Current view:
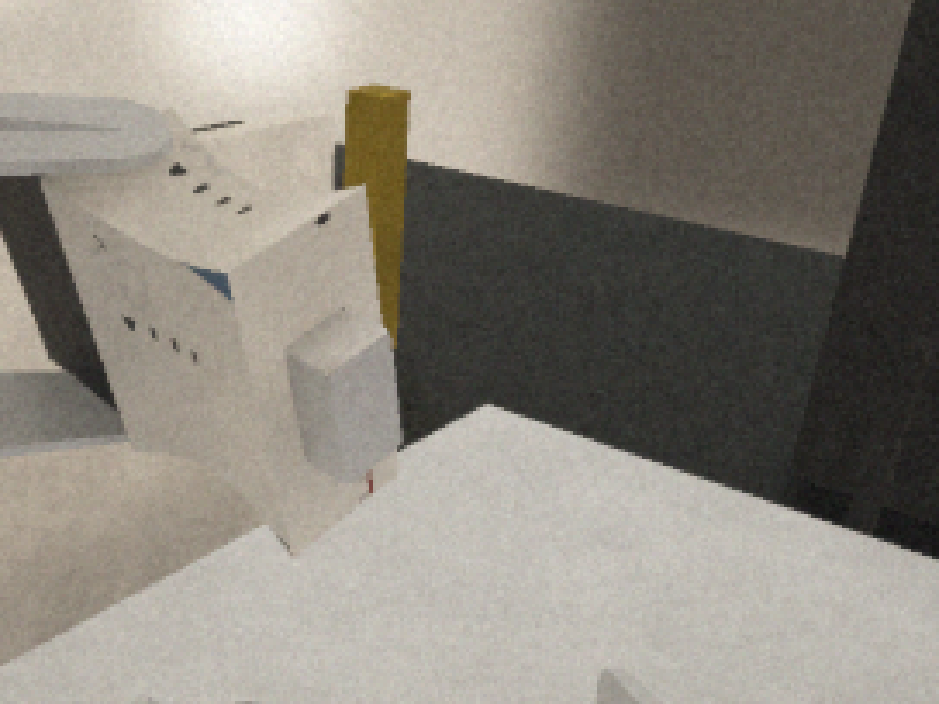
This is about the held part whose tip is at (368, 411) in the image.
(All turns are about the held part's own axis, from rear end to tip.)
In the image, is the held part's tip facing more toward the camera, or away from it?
toward

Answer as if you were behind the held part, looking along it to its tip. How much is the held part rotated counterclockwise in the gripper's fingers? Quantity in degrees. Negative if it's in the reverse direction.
-9

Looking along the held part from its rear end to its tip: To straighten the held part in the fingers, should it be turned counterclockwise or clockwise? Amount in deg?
9° counterclockwise

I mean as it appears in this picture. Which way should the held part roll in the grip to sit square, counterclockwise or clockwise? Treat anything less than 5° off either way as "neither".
clockwise

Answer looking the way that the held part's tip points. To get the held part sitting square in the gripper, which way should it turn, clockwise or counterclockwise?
counterclockwise
